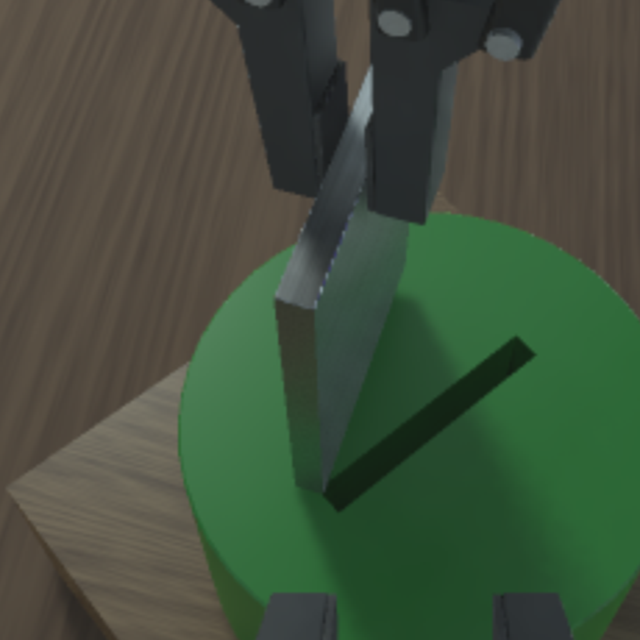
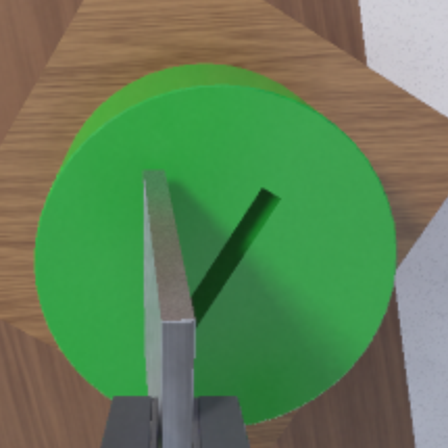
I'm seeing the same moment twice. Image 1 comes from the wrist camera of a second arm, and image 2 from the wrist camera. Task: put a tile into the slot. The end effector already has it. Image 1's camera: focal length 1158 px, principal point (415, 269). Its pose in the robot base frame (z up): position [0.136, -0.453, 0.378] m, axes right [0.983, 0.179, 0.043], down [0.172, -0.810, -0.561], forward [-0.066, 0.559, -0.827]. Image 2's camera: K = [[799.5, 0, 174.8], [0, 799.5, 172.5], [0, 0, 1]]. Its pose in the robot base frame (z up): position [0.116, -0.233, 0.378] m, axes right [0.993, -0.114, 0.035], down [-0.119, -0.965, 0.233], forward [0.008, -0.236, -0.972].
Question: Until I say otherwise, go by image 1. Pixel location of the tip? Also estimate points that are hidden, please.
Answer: (353, 370)
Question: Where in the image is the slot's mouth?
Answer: (432, 419)
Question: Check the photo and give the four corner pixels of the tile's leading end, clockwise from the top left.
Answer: (380, 257), (405, 265), (322, 494), (295, 485)
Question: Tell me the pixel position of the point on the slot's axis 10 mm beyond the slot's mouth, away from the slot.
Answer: (434, 399)
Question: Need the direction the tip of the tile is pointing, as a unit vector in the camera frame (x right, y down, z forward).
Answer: [-0.06, 0.47, 0.88]
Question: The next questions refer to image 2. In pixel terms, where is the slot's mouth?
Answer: (219, 272)
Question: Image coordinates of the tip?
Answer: (154, 261)
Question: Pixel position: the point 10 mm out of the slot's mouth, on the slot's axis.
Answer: (222, 284)
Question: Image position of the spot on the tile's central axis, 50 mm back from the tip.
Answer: (164, 343)
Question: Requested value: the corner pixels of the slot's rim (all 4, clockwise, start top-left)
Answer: (262, 187), (281, 198), (179, 354), (160, 344)
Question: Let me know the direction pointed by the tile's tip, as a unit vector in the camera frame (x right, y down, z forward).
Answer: [-0.08, -0.32, 0.94]
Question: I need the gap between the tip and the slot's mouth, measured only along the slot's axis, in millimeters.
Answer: 3.1 mm
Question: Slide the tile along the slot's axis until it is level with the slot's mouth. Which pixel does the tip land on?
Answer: (154, 258)
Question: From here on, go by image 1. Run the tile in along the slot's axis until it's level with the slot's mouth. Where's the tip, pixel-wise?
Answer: (353, 376)
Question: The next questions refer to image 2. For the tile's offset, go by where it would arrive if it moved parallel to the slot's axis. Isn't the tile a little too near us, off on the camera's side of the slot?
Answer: Yes
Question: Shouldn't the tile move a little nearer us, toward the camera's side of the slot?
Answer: No
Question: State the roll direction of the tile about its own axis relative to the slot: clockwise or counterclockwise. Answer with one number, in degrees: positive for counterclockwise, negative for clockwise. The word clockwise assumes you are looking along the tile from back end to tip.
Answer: 31
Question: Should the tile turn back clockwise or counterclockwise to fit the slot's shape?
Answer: clockwise
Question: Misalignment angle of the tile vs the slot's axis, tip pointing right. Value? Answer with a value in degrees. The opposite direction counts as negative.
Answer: -2
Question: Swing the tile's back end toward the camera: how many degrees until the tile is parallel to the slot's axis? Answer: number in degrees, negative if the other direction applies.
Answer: 6
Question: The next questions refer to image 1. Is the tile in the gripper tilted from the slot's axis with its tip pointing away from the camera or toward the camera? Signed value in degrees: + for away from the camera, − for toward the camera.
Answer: 6
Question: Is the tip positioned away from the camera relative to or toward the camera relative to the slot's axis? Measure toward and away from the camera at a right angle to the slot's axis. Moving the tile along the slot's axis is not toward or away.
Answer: away
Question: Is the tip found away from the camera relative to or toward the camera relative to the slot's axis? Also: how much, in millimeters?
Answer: away, 10.4 mm
